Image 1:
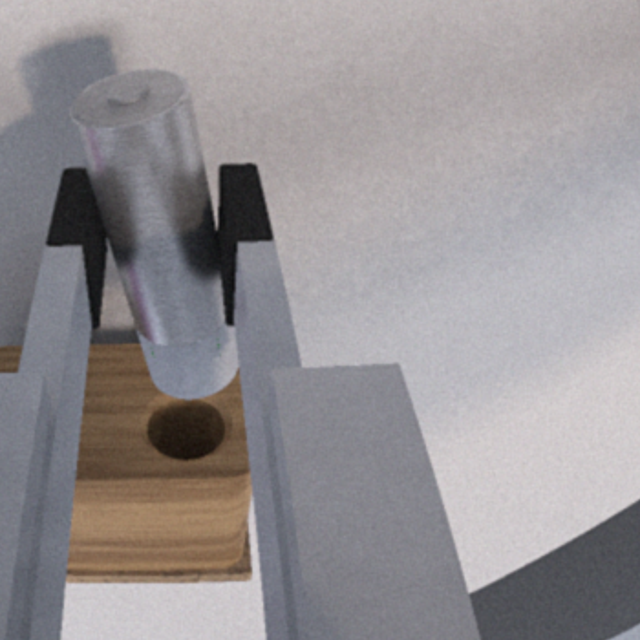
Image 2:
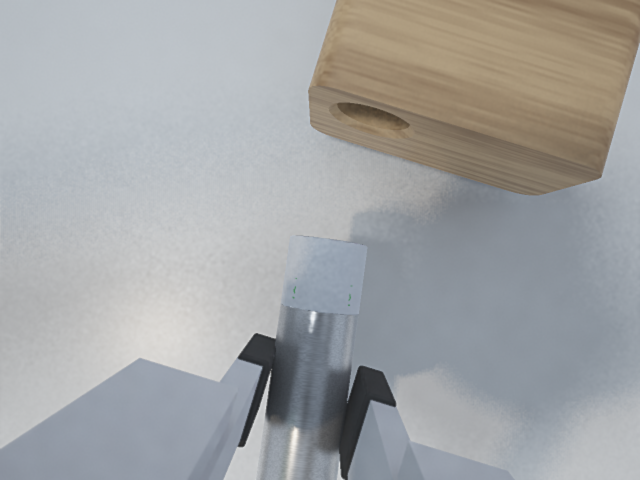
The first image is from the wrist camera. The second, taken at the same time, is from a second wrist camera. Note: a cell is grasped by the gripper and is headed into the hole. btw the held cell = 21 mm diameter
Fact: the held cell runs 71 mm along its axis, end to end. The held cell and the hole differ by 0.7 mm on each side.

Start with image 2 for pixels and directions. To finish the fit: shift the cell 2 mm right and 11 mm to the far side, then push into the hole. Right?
Not yet. Tilt the cell's rear end 9° left, pivoting on its tip. Then make that move, and slide it straight in.
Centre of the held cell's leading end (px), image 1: x=194, y=364
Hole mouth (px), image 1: x=186, y=424
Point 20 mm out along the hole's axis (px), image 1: x=186, y=378
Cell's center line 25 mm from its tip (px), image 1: x=175, y=287
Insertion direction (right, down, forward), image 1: [0.03, 0.77, 0.64]
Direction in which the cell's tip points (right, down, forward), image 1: [0.19, 0.74, 0.64]
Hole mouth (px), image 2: x=371, y=121
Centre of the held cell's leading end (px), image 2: x=328, y=240
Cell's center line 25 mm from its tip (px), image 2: x=316, y=333
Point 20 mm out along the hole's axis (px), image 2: x=351, y=186
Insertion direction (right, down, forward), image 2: [0.29, -0.95, 0.04]
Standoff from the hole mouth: 38 mm
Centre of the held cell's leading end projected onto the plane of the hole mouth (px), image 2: x=369, y=108
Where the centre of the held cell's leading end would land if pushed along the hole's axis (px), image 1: x=193, y=455
